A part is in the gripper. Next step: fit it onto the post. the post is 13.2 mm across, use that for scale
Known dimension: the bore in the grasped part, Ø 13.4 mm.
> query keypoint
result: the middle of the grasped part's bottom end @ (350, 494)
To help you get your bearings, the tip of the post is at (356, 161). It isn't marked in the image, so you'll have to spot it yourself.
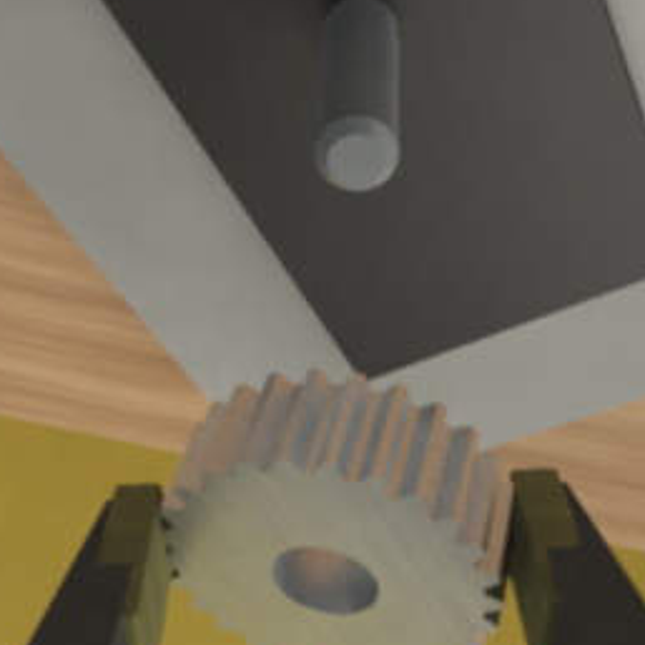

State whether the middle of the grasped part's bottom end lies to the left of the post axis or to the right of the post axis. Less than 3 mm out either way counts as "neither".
neither

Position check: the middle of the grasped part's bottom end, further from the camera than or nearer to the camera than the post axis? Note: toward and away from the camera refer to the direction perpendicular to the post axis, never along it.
Further

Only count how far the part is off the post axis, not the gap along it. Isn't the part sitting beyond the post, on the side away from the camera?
Yes

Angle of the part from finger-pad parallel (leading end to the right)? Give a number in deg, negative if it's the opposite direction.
15

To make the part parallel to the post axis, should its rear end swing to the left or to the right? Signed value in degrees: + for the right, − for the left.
11

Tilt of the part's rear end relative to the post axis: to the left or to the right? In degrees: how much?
Left, 11 degrees
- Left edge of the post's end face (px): (327, 160)
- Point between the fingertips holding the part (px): (336, 517)
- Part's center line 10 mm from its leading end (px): (332, 555)
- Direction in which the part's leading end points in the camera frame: [0.24, -0.77, 0.60]
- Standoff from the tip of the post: 60 mm
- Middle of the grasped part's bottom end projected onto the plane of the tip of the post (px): (357, 217)
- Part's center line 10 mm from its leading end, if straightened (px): (348, 556)
